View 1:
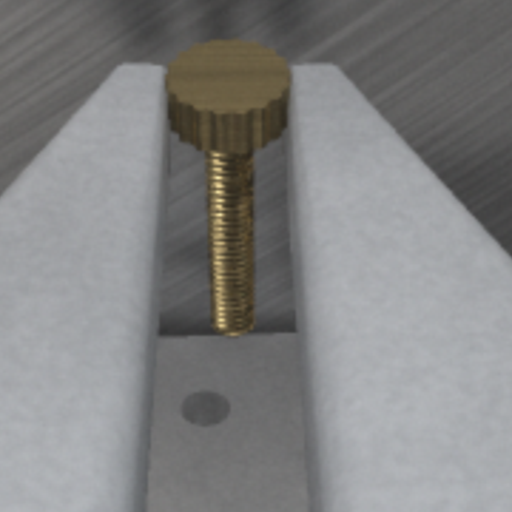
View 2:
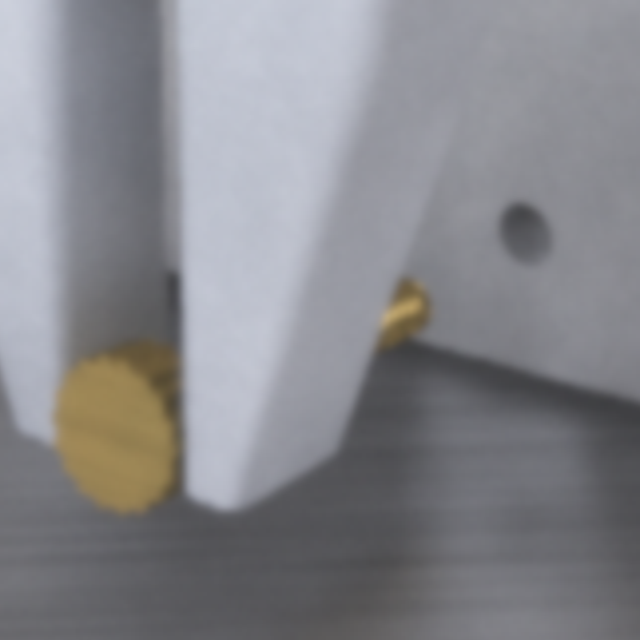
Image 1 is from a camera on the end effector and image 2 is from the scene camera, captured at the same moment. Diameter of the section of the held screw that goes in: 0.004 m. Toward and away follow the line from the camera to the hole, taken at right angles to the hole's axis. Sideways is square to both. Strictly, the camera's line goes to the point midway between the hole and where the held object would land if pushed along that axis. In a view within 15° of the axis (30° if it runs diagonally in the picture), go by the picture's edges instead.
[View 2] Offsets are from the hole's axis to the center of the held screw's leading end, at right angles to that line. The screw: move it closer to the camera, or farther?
Closer

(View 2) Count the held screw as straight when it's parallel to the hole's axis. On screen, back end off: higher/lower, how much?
Higher, 4°

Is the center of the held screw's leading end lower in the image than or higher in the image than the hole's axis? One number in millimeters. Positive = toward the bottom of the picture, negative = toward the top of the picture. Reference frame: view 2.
+0.3

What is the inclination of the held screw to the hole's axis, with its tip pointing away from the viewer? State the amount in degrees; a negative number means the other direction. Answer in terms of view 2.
+4

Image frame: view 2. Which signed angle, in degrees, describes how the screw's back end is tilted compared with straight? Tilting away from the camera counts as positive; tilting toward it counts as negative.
-4°

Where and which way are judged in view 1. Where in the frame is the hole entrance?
(205, 408)

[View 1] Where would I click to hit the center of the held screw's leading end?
(232, 322)

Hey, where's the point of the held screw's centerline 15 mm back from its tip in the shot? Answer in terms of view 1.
(230, 206)

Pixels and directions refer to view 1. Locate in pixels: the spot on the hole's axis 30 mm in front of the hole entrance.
(201, 159)

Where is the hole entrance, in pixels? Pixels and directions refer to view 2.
(525, 234)

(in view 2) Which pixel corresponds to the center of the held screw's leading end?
(409, 304)

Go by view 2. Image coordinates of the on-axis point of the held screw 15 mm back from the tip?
(265, 368)

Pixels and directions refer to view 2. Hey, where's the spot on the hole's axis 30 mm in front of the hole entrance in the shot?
(234, 399)

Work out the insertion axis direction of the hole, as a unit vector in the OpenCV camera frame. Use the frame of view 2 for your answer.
[0.51, -0.23, 0.83]

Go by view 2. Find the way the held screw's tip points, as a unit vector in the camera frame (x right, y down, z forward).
[0.49, -0.14, 0.86]

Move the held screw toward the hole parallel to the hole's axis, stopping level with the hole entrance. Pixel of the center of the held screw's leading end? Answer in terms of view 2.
(495, 256)

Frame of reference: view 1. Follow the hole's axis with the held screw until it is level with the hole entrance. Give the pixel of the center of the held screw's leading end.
(232, 391)
